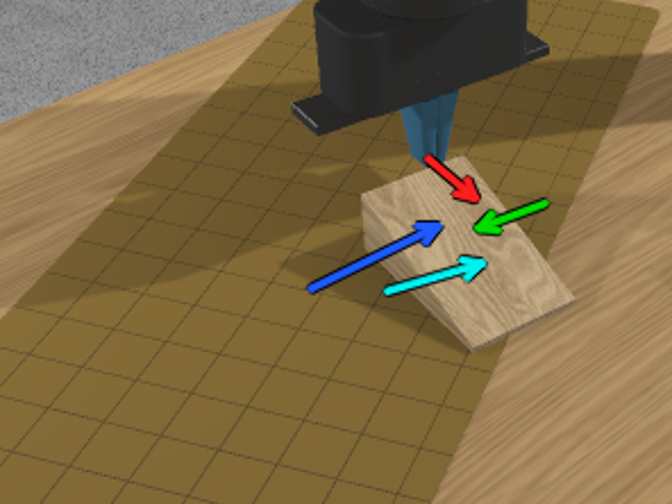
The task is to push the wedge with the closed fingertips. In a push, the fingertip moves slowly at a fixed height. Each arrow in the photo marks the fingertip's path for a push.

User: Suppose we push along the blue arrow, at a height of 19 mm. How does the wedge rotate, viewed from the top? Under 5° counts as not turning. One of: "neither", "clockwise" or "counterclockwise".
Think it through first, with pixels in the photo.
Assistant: The push goes from [311, 288] to [437, 226].
In the photo, it goes mostly right.
The center of mass is at [452, 243]. Projected to the push's height, it's at [452, 231].
The push's line passes above the center of mass.
Pushing right, above the center of mass, turns it clockwise.
Answer: clockwise
